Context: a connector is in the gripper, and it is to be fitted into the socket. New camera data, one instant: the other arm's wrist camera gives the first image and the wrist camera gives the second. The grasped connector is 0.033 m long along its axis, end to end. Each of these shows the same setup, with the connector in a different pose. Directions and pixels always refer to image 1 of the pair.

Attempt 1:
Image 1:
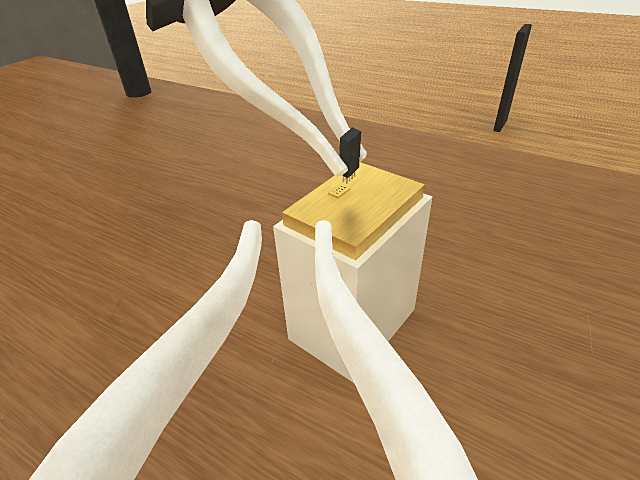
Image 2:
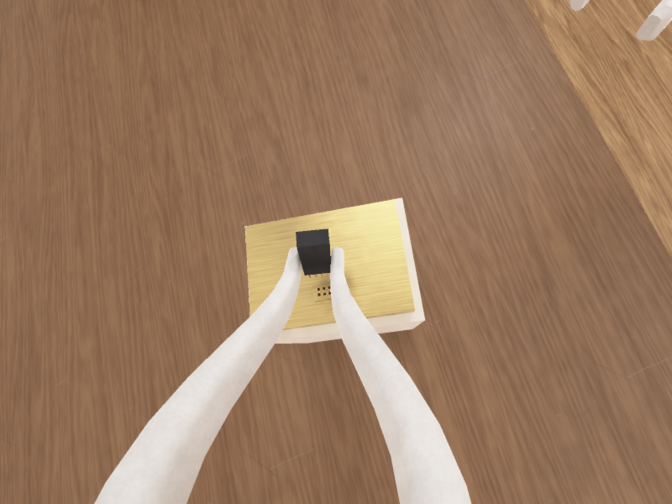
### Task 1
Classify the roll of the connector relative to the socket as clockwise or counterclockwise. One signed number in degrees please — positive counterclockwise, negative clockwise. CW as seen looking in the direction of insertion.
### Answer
0.0
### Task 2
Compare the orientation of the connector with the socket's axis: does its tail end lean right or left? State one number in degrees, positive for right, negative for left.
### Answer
0.9
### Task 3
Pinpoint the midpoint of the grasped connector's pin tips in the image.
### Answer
[349, 179]
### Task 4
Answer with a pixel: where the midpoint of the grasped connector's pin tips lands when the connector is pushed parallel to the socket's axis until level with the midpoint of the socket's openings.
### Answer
[348, 192]

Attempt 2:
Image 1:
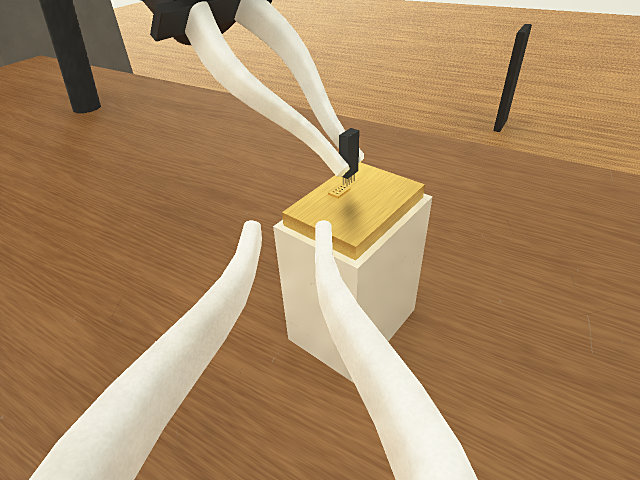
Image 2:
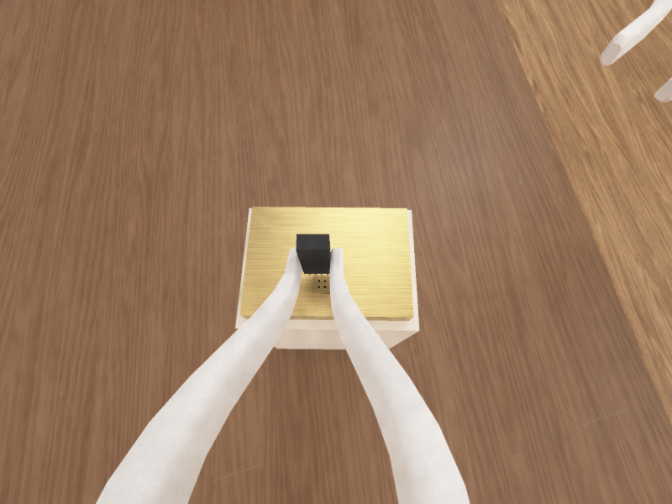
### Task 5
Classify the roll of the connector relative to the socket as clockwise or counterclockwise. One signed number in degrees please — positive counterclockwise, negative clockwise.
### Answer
0.7
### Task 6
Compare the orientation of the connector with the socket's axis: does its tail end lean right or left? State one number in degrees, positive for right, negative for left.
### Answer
0.0
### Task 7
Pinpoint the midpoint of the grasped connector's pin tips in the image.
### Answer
[348, 182]
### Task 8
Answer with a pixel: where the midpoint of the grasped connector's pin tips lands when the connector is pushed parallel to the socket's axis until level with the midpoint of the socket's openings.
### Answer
[348, 188]

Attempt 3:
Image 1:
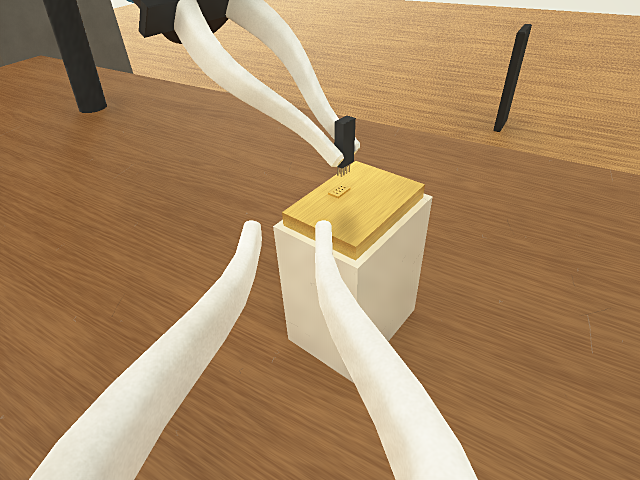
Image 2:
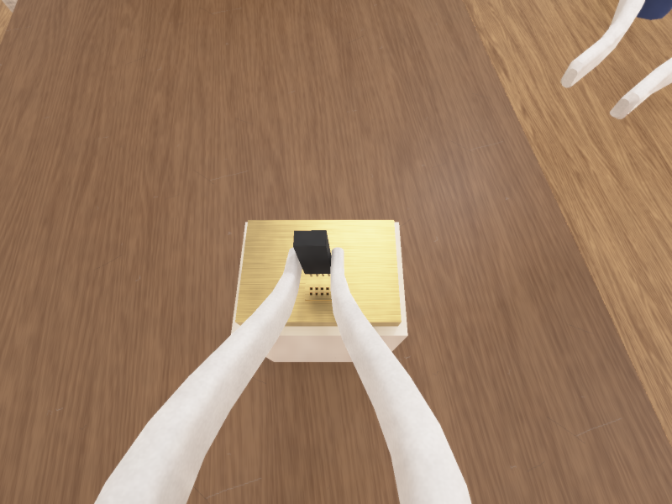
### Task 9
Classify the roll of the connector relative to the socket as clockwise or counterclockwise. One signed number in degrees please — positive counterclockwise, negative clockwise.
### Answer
0.0
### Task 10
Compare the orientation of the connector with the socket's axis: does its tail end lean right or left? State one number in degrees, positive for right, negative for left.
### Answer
1.6
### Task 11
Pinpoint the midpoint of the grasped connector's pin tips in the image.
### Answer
[343, 173]
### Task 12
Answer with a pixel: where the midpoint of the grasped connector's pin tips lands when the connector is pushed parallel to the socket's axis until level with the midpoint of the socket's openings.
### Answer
[343, 192]

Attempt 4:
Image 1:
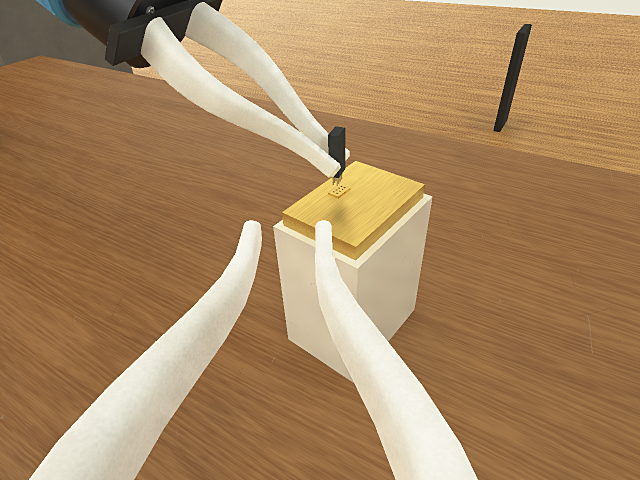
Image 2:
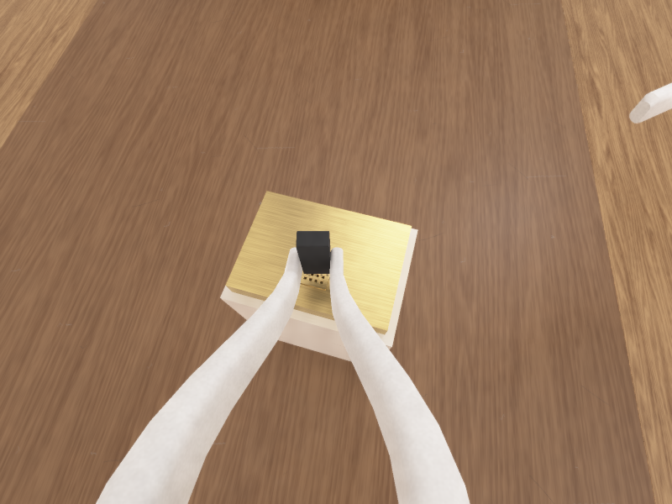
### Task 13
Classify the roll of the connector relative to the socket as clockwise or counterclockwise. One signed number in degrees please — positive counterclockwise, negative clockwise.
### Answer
15.8
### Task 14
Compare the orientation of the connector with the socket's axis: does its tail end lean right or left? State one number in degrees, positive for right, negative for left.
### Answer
-0.2
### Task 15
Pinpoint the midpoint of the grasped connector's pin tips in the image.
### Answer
[337, 182]
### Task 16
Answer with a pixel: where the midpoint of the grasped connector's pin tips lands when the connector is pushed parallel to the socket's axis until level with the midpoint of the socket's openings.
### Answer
[337, 191]

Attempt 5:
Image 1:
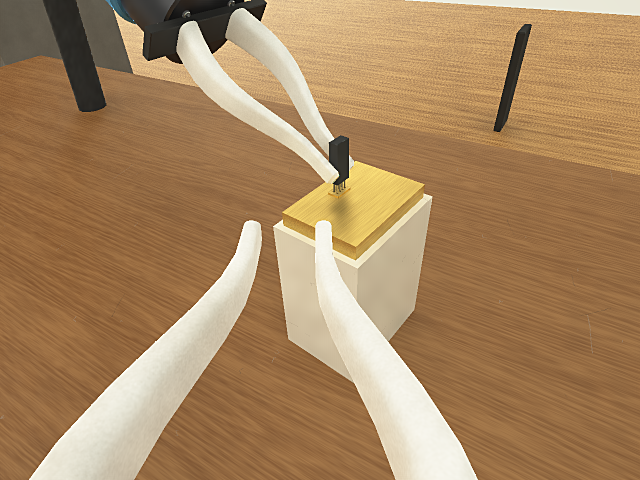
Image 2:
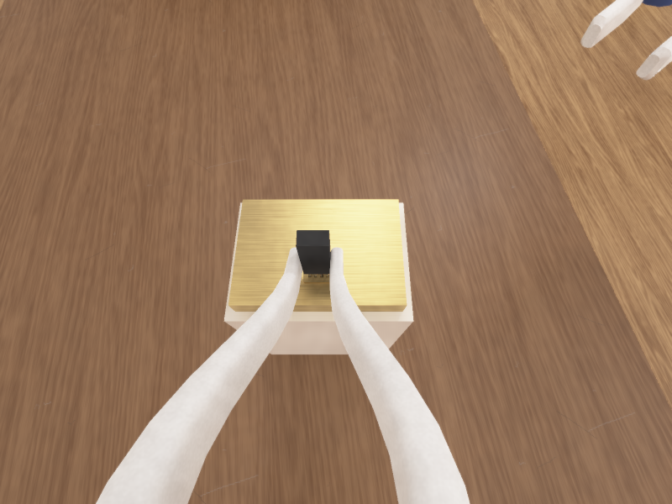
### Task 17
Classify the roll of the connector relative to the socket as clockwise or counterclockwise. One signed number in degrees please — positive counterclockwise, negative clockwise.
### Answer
0.0
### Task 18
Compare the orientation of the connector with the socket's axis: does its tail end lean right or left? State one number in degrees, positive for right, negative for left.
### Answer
0.0
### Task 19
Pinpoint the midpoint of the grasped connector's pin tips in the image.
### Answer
[339, 189]
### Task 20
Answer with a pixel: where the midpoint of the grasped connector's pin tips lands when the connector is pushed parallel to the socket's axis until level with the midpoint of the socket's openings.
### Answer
[339, 189]
